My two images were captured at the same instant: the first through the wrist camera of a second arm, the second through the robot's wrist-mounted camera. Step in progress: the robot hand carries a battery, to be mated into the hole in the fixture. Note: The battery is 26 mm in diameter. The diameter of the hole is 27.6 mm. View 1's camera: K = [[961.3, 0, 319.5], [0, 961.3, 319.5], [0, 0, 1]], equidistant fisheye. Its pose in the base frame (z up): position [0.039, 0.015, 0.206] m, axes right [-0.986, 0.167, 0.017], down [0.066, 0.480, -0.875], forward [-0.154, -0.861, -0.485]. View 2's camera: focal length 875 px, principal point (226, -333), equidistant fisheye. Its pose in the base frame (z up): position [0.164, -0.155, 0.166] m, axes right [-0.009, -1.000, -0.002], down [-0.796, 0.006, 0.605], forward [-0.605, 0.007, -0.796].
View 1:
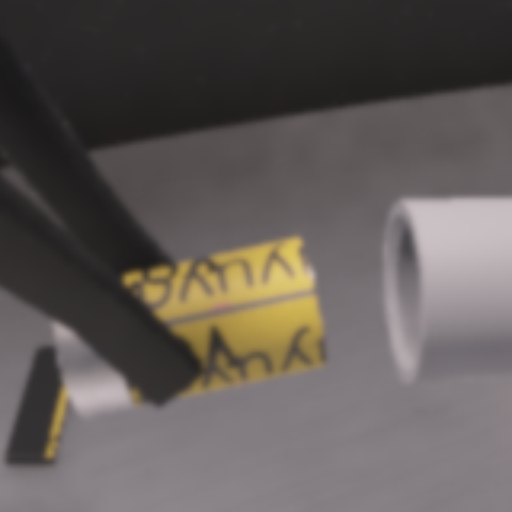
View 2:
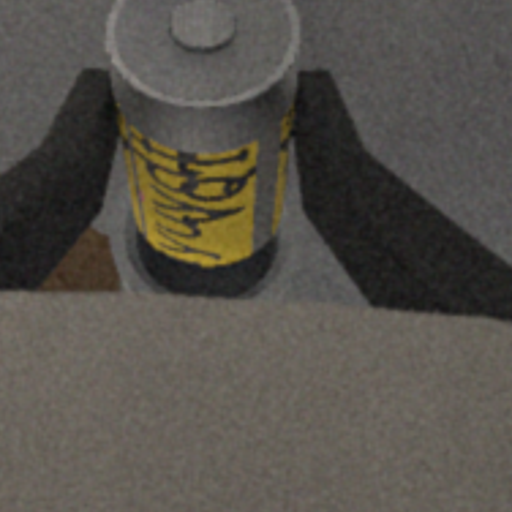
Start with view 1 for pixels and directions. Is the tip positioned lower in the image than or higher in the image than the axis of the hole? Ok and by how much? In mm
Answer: 0.9 mm lower
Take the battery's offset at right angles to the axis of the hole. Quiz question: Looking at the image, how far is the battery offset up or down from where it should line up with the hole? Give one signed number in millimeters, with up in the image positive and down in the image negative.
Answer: -0.9 mm
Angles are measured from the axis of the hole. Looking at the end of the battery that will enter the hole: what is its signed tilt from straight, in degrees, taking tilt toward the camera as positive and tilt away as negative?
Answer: 4°
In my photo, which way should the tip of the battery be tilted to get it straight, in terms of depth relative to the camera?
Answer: Away from the camera
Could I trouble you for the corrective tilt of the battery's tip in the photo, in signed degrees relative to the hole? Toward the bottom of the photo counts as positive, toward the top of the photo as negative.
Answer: +9°
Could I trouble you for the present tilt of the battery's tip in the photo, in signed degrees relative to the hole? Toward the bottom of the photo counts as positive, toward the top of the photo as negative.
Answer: -9°
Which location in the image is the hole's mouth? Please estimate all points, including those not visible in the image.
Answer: (402, 292)
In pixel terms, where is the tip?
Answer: (313, 301)
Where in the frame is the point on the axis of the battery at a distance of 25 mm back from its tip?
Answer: (190, 328)
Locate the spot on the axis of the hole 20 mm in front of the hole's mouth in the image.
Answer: (303, 297)
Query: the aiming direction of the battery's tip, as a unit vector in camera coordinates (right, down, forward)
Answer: [0.98, -0.21, 0.06]
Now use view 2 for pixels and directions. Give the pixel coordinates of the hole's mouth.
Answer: (207, 233)
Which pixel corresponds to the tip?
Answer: (208, 201)
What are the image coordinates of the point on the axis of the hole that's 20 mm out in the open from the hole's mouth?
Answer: (207, 203)
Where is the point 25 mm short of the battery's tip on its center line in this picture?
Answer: (205, 127)
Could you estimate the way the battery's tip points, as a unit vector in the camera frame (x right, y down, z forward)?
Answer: [0.00, 0.89, 0.46]
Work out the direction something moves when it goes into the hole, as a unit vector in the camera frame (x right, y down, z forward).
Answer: [-0.02, 0.80, 0.60]
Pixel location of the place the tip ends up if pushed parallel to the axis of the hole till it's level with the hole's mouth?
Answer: (208, 228)
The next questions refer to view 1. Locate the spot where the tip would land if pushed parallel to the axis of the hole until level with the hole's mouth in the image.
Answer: (401, 297)
